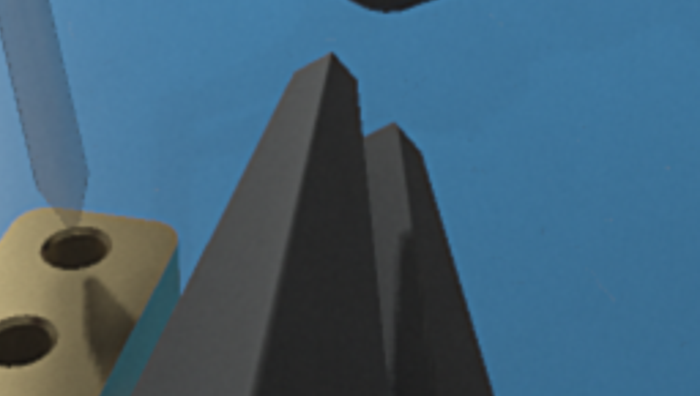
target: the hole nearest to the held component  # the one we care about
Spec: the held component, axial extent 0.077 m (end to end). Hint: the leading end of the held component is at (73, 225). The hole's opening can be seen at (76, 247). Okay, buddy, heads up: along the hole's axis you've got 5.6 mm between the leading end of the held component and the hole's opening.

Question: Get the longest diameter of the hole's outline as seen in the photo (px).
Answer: 61 px
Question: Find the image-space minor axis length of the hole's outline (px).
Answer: 36 px
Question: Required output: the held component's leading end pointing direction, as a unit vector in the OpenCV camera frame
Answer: [0.20, 0.97, 0.11]
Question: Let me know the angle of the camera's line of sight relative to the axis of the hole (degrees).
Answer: 54°
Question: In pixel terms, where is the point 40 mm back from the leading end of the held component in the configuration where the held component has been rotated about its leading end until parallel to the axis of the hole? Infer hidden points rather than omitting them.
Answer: (60, 55)
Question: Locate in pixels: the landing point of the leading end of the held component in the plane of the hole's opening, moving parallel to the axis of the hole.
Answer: (74, 247)
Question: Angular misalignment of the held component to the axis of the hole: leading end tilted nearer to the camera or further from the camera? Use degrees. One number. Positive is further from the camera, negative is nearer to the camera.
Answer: -18
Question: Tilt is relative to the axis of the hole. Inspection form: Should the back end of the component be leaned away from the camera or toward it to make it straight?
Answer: The back end should be leaned 18° toward the camera.
